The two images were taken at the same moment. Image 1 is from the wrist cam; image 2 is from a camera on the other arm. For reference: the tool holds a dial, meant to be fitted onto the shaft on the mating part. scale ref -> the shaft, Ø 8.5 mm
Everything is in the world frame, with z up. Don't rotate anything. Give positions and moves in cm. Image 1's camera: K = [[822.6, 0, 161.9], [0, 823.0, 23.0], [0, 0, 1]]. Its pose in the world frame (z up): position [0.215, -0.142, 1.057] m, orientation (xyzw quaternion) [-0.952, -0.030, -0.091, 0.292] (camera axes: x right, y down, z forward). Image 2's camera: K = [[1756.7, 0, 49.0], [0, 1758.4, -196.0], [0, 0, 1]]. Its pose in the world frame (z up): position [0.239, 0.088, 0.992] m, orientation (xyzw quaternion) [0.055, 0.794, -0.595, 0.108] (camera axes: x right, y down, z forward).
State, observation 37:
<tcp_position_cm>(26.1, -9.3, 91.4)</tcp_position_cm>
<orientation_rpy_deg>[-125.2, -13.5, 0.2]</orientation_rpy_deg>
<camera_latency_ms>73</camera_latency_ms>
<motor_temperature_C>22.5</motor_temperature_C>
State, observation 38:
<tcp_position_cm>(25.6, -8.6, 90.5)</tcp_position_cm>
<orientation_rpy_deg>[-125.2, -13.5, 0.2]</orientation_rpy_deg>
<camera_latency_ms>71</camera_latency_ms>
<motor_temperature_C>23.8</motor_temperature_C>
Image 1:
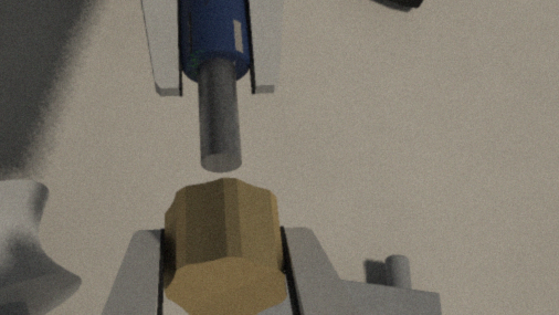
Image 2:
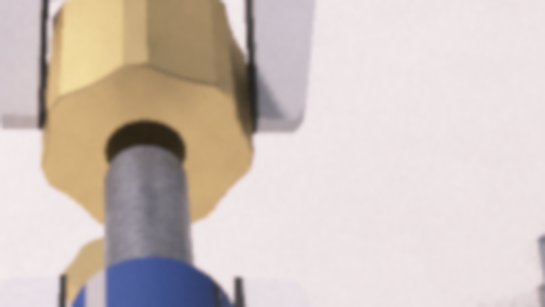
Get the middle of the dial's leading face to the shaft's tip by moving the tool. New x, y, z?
(25.6, -7.6, 90.7)
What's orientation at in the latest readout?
[-125.2, -13.5, 0.2]
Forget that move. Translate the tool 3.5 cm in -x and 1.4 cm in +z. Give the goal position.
(22.1, -8.6, 91.9)
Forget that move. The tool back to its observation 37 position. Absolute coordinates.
(26.1, -9.3, 91.4)
